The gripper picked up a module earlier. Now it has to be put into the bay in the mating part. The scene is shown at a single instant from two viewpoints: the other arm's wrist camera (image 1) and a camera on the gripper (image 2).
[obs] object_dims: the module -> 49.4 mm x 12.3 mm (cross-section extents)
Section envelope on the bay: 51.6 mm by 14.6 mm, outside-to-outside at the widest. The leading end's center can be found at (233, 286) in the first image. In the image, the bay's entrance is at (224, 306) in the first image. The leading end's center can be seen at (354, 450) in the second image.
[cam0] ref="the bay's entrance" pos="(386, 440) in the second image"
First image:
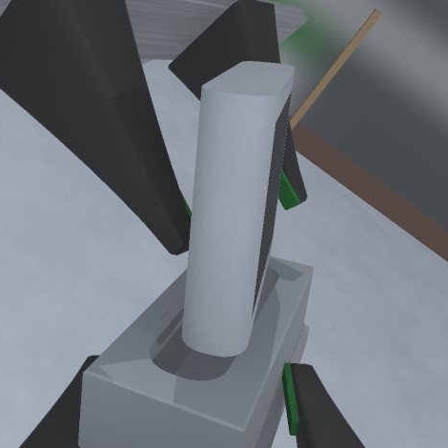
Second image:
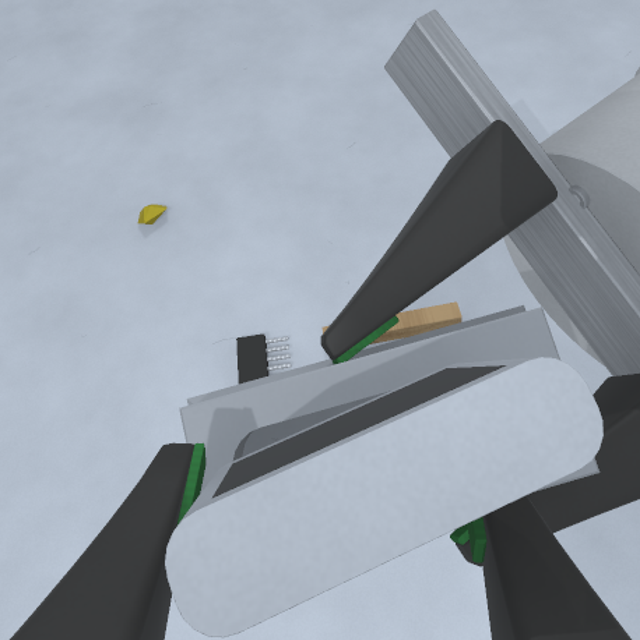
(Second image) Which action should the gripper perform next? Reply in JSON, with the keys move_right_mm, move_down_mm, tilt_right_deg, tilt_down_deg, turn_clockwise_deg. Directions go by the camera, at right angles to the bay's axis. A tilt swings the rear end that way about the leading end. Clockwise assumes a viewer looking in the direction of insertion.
{"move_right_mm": 5.3, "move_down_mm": -1.5, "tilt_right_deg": -3, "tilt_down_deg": 0, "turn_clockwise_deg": 8}
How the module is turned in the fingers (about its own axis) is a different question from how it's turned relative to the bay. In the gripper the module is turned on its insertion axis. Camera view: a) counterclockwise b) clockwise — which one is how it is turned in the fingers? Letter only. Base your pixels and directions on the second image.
a
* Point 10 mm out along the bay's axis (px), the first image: (230, 263)
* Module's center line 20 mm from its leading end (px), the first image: (242, 201)
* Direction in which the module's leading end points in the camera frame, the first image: [-0.07, 0.95, 0.29]
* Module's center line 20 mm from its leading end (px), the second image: (366, 463)
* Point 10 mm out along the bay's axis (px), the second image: (390, 444)
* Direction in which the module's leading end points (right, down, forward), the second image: [-0.04, 0.29, 0.96]
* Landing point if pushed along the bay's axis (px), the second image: (354, 449)
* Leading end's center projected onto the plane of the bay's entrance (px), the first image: (231, 295)
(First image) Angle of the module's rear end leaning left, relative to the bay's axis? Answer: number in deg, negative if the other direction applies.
2
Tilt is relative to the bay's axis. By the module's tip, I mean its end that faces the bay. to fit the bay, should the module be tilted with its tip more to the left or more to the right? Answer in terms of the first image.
left
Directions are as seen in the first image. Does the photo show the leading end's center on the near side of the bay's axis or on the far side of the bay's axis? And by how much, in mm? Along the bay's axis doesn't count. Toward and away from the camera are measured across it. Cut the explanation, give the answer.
5 mm to the far side
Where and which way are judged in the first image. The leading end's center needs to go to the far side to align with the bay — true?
No
